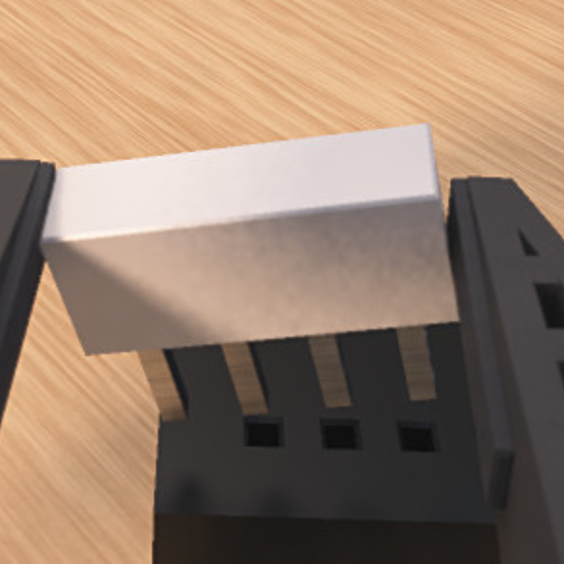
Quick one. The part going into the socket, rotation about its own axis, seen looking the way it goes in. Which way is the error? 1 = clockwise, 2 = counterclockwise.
1

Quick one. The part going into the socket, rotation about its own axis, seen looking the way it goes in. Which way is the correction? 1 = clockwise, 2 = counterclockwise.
2

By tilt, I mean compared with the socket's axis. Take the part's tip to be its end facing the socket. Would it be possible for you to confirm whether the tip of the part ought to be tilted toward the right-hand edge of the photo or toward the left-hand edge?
It ought to be tilted toward the left-hand edge.

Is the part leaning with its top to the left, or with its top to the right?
Top to the left

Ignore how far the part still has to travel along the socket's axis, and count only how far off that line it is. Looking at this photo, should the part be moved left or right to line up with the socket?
It should be moved right.

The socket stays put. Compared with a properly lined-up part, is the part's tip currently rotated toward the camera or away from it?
The tip is rotated 10° away from the camera.

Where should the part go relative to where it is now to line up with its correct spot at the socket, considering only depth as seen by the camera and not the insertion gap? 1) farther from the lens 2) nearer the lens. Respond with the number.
1
